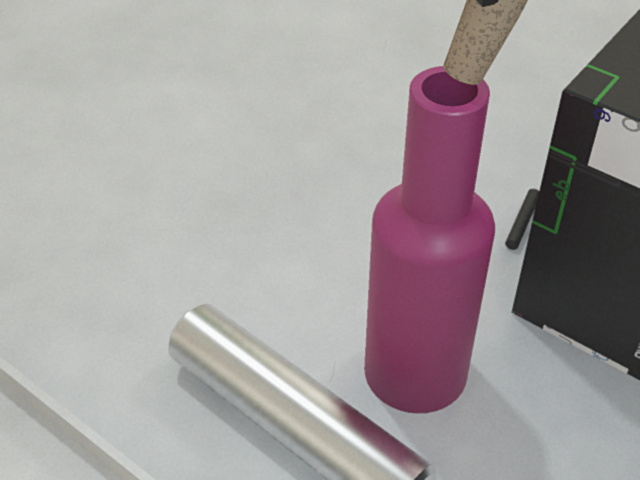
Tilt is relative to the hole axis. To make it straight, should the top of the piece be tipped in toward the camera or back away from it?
It should be tipped 11 degrees in toward the camera.
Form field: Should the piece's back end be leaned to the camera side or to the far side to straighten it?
The back end should be leaned 11° to the camera side.
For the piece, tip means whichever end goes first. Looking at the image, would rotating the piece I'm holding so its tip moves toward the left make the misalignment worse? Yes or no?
Yes
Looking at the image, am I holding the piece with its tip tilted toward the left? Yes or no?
Yes
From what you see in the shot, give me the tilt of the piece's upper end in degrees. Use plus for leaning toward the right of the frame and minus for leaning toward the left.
16°
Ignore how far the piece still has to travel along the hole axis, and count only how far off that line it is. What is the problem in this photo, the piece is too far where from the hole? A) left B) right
B
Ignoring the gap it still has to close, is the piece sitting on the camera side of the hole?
No
